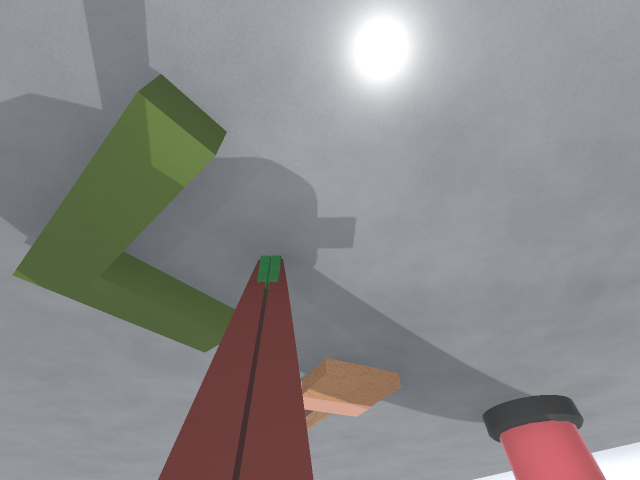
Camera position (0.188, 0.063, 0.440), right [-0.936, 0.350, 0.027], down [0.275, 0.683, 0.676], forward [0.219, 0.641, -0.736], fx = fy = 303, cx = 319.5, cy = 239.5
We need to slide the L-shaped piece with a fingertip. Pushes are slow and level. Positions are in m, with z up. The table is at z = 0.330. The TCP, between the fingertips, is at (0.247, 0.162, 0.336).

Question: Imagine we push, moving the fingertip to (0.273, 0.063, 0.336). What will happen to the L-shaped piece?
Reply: It slides, and turns counterclockwise by about 35° (seen from above).
